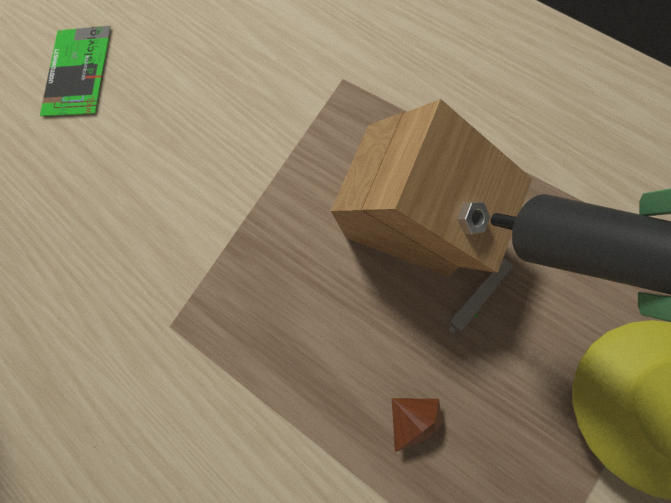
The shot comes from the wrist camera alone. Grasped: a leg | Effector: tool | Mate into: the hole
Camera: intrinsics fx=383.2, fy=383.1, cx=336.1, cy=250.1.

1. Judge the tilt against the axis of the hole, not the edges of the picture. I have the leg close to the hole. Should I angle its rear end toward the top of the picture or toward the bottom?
Top
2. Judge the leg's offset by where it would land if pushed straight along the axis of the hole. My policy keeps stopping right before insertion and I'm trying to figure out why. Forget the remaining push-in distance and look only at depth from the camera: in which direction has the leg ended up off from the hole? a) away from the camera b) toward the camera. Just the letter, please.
a
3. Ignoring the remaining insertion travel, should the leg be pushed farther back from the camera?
No.
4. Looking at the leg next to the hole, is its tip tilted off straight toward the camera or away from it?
Its tip is tilted off away from the camera.
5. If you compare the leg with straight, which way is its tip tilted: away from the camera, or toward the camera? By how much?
Away from the camera, 5 degrees
